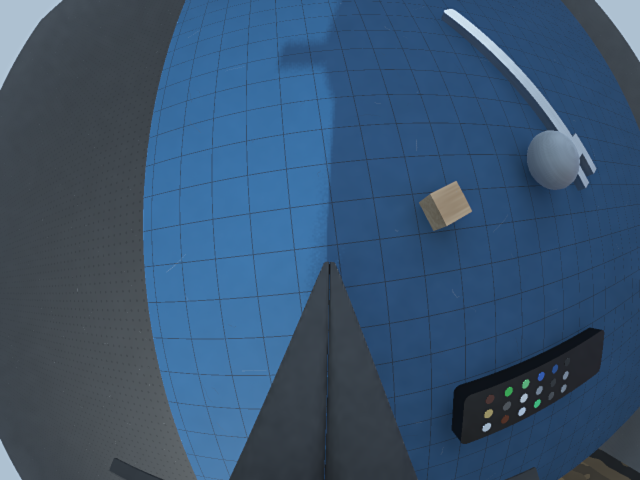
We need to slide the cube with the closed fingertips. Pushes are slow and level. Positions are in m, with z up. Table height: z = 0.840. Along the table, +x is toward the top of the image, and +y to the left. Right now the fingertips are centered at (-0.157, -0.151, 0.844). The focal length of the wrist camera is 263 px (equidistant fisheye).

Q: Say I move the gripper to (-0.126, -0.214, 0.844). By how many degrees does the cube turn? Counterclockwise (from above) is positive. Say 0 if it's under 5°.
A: 0

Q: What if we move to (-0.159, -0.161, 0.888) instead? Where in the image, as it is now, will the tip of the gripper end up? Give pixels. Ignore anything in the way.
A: (353, 269)

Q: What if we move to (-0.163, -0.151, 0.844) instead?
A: (329, 276)

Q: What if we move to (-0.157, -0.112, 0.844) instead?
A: (262, 265)

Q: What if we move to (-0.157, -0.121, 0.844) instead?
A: (278, 265)
